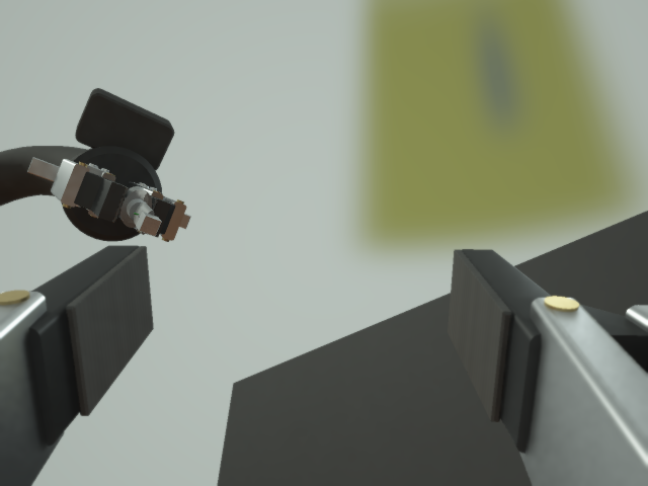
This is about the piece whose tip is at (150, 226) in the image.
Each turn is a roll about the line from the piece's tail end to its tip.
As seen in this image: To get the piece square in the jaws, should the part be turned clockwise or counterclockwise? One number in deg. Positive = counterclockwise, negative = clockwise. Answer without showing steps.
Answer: 1
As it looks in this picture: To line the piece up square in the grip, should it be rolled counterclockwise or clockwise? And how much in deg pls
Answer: 1 deg counterclockwise
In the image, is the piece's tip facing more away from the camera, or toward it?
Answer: Toward
